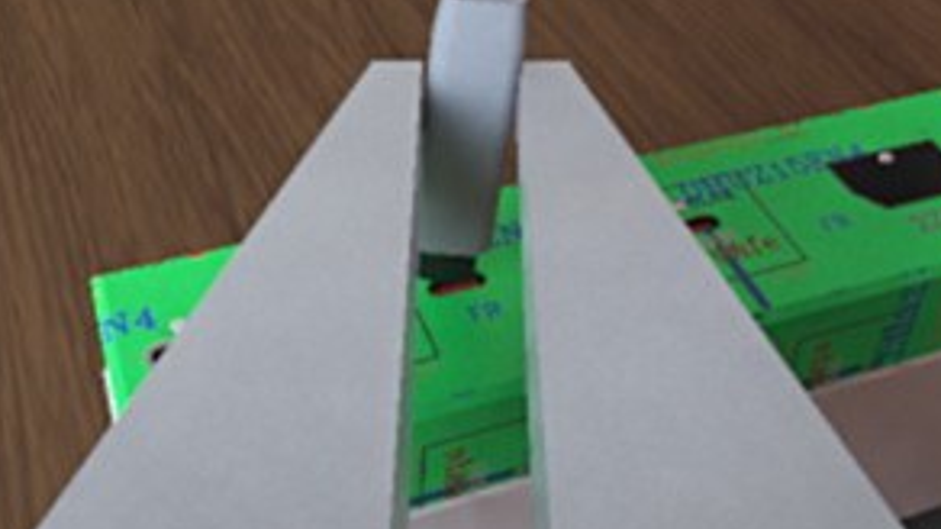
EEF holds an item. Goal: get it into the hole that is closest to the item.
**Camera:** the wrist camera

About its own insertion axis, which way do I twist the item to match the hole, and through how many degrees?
Counterclockwise, through 21 degrees.

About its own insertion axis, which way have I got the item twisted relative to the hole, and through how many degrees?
Clockwise, through 21 degrees.

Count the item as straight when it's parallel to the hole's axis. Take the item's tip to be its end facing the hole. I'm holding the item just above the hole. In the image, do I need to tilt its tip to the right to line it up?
Yes

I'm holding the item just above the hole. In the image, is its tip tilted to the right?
No

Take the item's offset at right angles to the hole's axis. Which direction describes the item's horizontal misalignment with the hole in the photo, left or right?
Left
